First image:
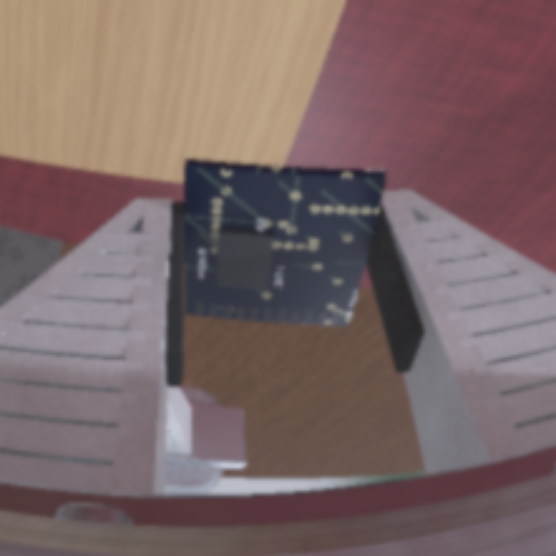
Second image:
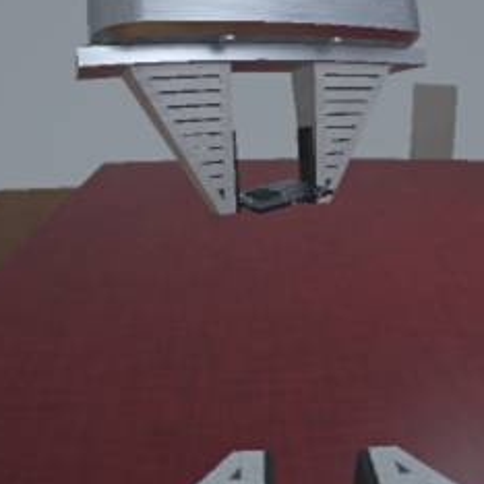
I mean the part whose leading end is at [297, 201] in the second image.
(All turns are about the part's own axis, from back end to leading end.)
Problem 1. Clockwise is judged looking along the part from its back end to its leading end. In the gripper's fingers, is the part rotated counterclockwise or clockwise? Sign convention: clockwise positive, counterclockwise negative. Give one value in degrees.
8
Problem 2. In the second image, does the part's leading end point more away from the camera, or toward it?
Toward
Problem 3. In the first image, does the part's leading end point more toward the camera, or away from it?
Away
